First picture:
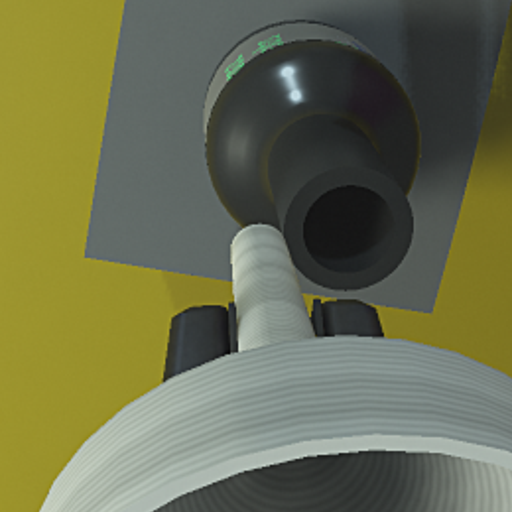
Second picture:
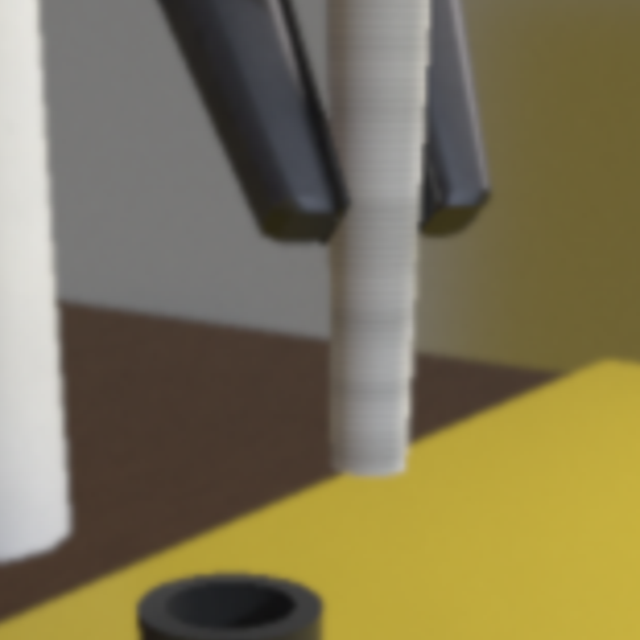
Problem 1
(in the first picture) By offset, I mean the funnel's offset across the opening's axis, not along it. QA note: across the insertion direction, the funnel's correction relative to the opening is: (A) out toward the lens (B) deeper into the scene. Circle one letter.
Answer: B
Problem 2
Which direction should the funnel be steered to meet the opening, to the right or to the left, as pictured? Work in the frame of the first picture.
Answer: It should be steered to the right.
